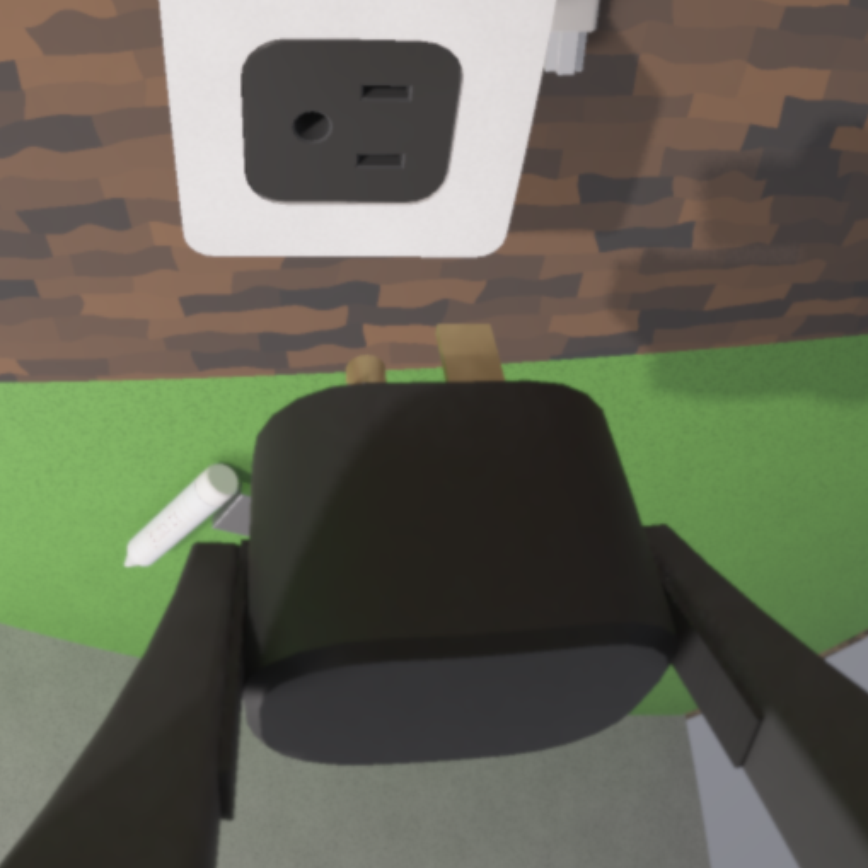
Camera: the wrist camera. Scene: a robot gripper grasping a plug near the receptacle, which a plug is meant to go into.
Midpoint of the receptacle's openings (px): (350, 127)
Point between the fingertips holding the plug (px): (440, 558)
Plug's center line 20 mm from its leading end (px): (434, 500)
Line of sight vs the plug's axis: 45°
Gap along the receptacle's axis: 42.0 mm
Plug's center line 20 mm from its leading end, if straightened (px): (431, 511)
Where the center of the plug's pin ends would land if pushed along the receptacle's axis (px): (384, 160)
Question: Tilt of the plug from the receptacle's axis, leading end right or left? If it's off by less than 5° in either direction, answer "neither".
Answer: neither
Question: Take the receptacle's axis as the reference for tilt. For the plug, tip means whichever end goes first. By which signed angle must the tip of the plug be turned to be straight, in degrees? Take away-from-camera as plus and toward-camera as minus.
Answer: -6°
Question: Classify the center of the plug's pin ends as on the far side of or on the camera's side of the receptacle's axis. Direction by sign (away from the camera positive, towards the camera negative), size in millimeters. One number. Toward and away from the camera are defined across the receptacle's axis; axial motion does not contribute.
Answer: 7.0
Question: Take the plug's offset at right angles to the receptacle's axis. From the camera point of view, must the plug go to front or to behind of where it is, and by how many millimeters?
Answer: To front, 7.0 mm
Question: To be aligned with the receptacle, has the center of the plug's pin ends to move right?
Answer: No
